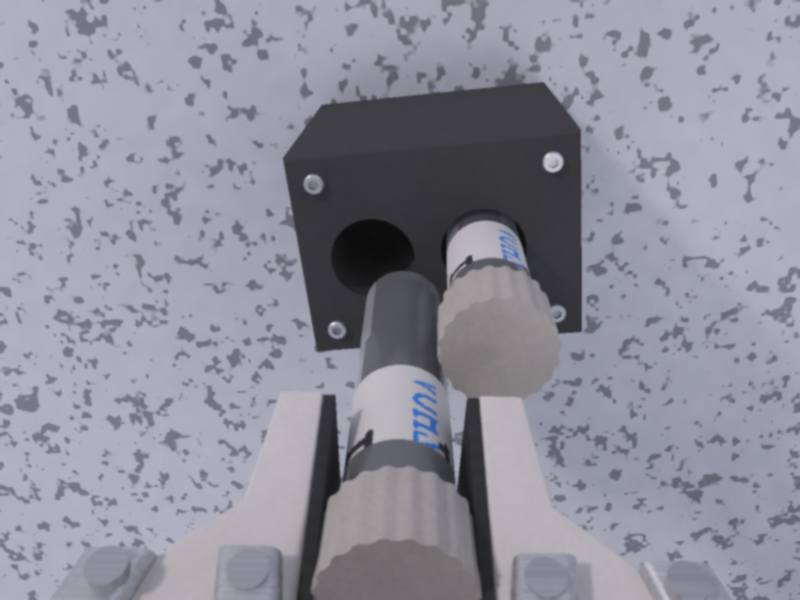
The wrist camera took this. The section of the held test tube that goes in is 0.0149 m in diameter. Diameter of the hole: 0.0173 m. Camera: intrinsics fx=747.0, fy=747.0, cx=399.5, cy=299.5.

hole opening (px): (372, 259)
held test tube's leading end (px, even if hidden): (403, 303)
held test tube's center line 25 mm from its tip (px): (401, 365)
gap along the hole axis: 6.6 mm
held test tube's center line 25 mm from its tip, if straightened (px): (397, 366)
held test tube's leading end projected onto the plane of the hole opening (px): (404, 289)

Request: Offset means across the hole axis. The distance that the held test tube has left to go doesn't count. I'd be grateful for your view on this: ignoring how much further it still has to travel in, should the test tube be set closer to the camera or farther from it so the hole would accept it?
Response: closer

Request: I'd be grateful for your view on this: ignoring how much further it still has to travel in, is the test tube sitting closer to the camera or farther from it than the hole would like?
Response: farther

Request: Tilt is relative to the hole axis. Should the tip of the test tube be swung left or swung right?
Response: It should be swung right.
